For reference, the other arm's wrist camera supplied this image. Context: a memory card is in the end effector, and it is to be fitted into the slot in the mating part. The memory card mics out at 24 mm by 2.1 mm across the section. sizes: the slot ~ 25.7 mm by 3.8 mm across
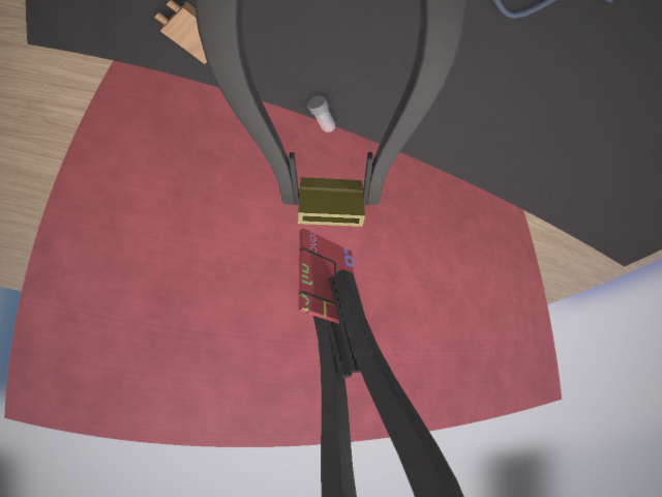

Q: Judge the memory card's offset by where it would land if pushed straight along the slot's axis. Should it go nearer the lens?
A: No
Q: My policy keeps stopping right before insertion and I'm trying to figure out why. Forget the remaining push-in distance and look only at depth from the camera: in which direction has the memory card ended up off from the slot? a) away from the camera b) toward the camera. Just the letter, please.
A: b
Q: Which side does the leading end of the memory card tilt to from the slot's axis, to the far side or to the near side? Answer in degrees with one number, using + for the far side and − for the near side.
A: 2
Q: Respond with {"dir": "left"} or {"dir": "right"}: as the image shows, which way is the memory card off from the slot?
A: {"dir": "left"}
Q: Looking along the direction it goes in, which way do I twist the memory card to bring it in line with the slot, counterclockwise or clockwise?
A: Twist it 36° counterclockwise.
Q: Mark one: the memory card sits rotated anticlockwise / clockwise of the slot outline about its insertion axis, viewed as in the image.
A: clockwise
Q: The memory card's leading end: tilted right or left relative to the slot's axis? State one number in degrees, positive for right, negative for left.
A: -1
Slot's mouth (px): [331, 219]
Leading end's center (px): [326, 241]
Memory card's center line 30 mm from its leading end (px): [329, 313]
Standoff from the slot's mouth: 23 mm
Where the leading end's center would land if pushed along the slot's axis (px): [326, 194]
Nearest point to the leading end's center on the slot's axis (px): [331, 264]
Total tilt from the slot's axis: 2°
